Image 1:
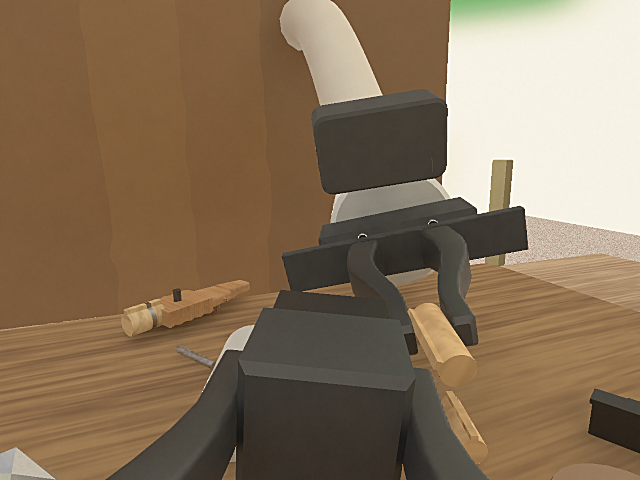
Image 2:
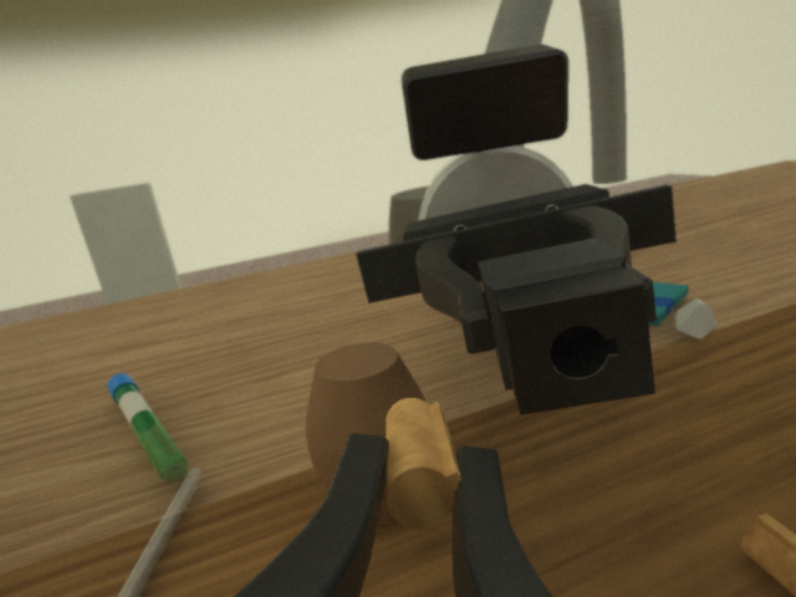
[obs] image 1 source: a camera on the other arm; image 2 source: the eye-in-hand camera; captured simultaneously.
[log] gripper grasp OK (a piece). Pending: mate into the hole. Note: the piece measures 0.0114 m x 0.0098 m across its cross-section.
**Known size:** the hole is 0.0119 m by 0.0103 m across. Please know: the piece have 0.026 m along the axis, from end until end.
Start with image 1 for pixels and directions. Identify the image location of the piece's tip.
(458, 371)

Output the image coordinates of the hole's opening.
(329, 335)

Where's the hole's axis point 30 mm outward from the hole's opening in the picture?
(332, 290)

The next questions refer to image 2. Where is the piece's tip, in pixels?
(411, 421)

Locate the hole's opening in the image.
(579, 353)

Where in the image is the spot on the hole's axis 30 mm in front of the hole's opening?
(639, 445)

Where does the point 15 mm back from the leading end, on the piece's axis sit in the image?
(415, 459)

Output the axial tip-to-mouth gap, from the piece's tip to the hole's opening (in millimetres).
1.7

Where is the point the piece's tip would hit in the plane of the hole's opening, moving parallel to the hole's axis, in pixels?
(411, 417)

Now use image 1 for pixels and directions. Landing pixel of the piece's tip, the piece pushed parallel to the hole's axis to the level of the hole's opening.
(460, 374)

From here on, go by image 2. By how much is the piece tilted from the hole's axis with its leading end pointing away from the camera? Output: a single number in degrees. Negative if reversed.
+5.1

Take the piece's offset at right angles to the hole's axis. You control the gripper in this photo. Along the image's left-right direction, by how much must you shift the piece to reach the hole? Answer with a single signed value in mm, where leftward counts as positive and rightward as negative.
-33.7 mm

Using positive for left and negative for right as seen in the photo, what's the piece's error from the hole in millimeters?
+33.7 mm

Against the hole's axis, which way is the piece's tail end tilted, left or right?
Right

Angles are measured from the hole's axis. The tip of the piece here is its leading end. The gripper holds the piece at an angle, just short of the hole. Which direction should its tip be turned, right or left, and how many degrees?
Right, 7.8 degrees

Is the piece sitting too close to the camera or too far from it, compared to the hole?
Too far

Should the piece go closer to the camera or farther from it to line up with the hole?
Closer

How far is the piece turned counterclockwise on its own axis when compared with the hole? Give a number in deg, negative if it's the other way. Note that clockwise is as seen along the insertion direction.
+14.3

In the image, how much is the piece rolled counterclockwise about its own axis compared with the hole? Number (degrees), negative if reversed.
+14.3
